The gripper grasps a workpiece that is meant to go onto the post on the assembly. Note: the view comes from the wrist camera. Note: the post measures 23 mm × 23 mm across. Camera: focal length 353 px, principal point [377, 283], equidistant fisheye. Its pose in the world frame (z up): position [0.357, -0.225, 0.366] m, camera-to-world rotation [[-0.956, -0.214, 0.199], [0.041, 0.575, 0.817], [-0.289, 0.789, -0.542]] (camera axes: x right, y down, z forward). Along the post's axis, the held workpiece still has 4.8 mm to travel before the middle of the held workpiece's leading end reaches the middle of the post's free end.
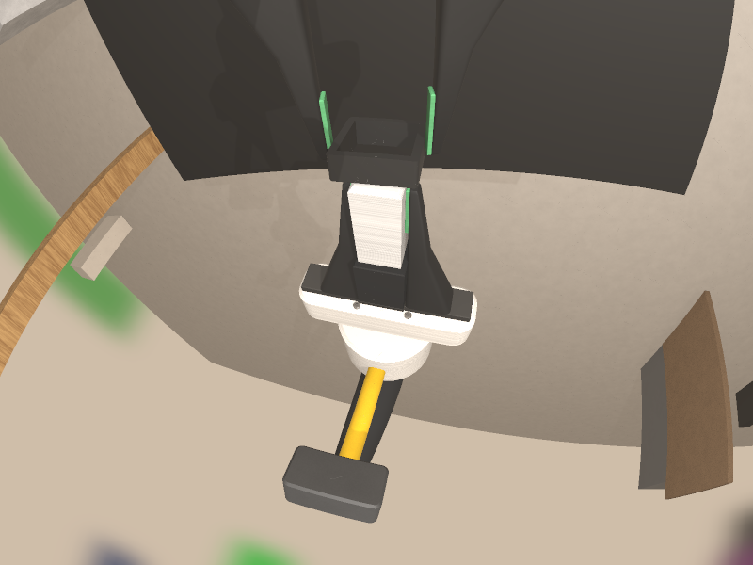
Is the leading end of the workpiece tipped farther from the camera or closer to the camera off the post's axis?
Closer

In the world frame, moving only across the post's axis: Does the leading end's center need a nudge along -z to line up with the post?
No

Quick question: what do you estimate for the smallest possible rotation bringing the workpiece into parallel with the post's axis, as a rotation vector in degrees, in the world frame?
[-8, 0, -1]

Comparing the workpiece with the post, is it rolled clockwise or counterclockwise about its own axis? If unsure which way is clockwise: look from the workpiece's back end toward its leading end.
Counterclockwise

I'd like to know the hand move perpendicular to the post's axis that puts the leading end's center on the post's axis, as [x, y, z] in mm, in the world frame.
[-0.3, 0.2, 2.8]

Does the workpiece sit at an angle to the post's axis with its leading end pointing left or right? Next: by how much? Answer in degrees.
Left, 1°

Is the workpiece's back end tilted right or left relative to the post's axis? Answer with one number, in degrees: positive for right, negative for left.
1

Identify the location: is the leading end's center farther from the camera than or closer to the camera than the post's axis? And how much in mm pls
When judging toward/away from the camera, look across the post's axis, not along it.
Farther, 2.7 mm

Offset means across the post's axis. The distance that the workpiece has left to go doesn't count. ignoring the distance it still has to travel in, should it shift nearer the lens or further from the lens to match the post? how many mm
nearer the lens, 2.7 mm

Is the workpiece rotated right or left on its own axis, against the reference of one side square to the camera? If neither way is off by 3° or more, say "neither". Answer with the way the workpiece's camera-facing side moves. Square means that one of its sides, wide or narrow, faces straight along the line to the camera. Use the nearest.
Left

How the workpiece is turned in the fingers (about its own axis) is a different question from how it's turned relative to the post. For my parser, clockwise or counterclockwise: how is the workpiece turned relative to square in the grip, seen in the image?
clockwise

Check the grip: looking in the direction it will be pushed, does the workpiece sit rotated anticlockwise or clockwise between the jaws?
It sits rotated clockwise between the jaws.
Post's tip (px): [380, 174]
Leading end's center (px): [381, 161]
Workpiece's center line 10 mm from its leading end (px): [380, 141]
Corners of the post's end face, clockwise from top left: [364, 158], [406, 163], [397, 192], [352, 186]
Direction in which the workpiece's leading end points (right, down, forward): [0.03, 0.63, 0.78]
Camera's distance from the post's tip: 15.3 cm
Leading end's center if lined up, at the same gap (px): [379, 165]
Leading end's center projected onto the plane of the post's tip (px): [381, 170]
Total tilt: 8°
